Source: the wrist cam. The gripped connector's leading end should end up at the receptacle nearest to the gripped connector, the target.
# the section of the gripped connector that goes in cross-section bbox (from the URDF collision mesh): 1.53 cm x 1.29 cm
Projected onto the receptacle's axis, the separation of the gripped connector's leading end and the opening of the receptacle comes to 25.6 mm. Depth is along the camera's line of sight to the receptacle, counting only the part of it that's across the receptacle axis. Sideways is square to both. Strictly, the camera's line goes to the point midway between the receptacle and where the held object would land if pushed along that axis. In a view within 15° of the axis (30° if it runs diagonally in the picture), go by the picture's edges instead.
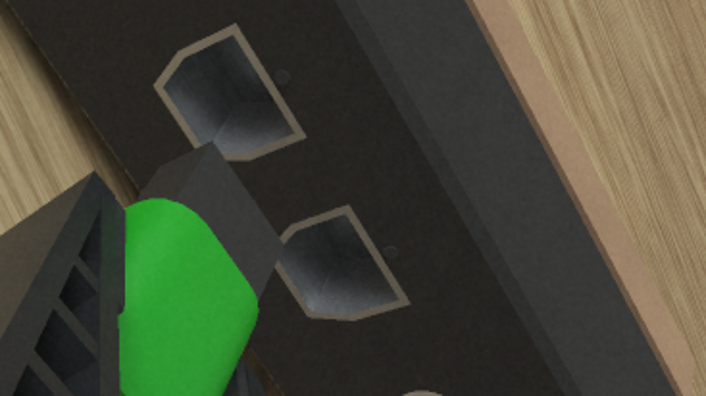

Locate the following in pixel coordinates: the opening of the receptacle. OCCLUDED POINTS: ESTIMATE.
[223, 102]

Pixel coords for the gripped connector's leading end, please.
[205, 212]

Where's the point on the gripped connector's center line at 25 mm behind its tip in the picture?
[133, 339]

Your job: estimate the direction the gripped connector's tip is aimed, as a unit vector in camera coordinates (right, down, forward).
[0.34, -0.60, 0.72]

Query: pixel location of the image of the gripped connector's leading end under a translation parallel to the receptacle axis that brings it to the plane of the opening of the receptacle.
[267, 102]

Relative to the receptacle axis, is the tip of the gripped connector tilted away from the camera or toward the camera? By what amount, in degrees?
away, 2.9 degrees

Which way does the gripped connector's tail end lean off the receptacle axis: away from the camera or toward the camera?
toward

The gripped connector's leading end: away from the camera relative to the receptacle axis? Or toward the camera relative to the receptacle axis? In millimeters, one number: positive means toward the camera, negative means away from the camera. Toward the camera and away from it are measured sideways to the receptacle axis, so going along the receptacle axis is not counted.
3.6

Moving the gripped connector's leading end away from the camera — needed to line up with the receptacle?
yes

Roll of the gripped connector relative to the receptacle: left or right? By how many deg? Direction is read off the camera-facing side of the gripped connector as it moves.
left, 2.4 degrees

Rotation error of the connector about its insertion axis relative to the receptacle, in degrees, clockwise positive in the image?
-2.4

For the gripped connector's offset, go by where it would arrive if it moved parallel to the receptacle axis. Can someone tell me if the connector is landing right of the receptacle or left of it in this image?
It's landing right of it.
